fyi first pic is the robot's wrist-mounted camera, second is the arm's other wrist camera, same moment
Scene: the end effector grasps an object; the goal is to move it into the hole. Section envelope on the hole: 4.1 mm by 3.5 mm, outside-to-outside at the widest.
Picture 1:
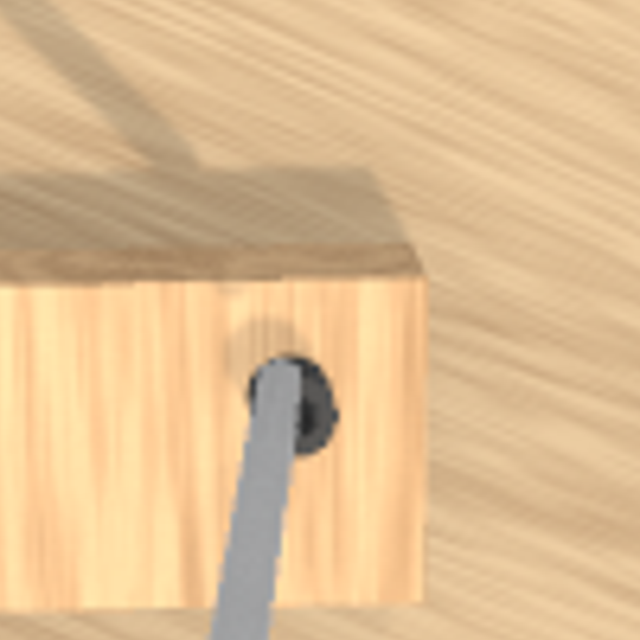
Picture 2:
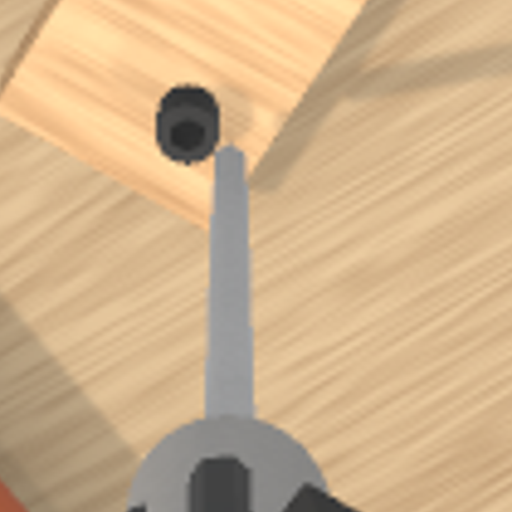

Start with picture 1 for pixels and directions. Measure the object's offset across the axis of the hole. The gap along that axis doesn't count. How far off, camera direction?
4.8 mm too close to the camera.
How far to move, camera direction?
4.8 mm away from the camera.
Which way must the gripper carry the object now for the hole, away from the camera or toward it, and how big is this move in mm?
Away from the camera, 4.8 mm.
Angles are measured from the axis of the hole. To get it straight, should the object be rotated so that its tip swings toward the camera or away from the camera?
Away from the camera
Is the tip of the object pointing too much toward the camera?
Yes
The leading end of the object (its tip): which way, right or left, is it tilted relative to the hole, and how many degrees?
Right, 9°
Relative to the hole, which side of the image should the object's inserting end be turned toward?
Left
